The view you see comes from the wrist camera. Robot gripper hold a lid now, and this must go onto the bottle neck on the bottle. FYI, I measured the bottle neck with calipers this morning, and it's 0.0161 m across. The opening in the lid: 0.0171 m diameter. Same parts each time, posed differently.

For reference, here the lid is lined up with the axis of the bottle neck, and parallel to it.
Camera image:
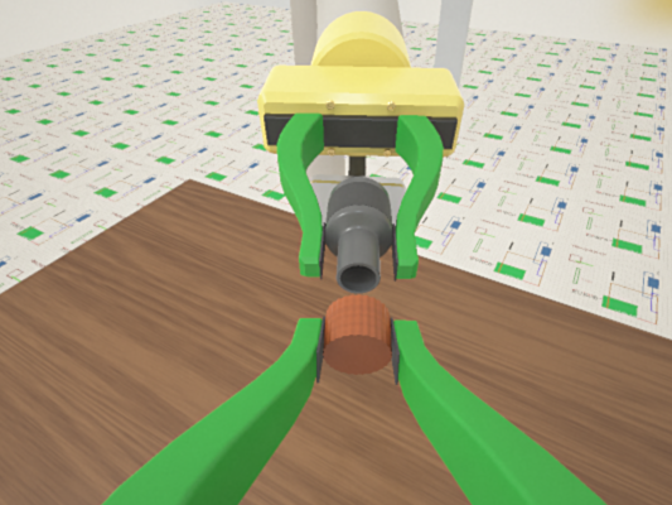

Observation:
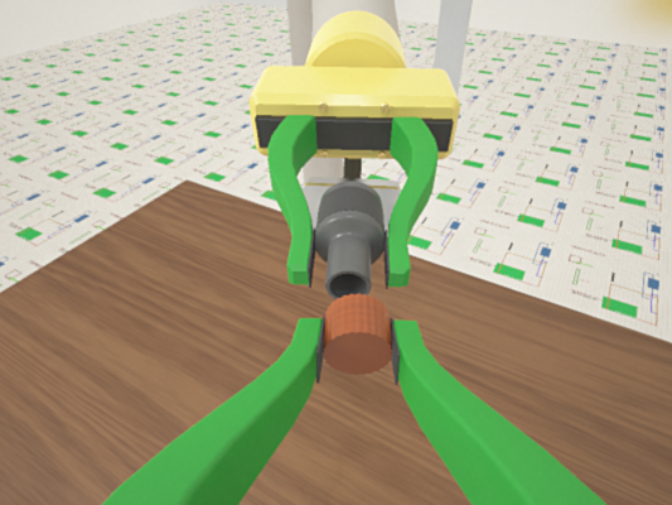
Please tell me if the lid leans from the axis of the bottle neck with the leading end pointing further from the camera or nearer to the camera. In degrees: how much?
further, 3°
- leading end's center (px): (357, 316)
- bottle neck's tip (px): (348, 287)
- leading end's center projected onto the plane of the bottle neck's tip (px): (357, 290)

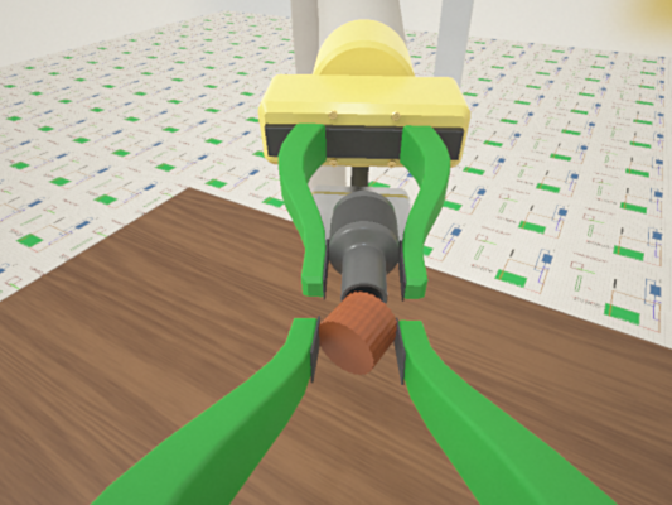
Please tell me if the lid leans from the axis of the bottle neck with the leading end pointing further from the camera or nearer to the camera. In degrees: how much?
further, 6°
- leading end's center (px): (370, 318)
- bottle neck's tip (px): (364, 299)
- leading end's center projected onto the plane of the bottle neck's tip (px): (369, 301)

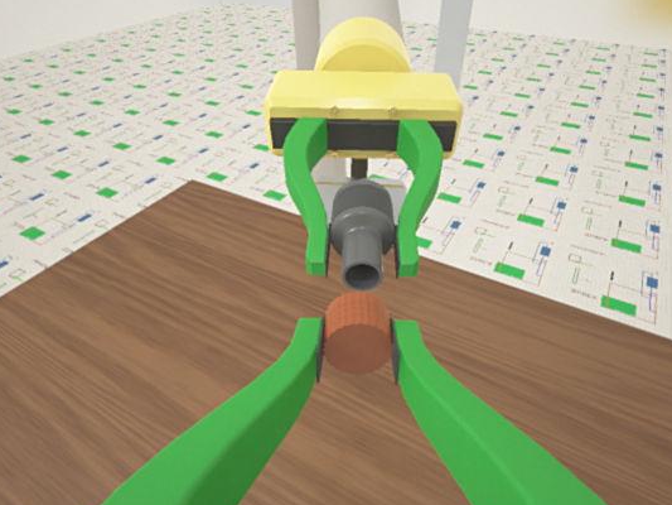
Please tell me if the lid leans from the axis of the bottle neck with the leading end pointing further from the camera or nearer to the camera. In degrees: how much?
further, 11°
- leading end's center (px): (356, 317)
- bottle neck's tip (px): (362, 276)
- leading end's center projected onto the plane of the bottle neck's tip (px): (357, 268)

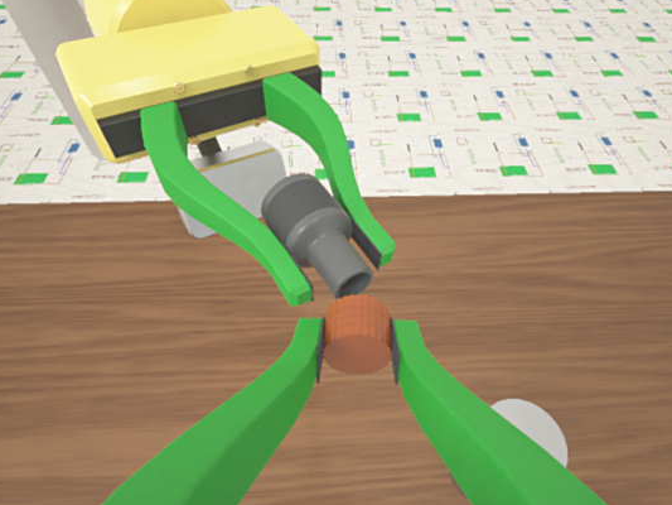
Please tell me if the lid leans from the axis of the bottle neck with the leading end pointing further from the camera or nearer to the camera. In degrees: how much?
further, 24°
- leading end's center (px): (357, 316)
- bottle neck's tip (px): (354, 285)
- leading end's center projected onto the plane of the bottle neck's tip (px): (340, 291)
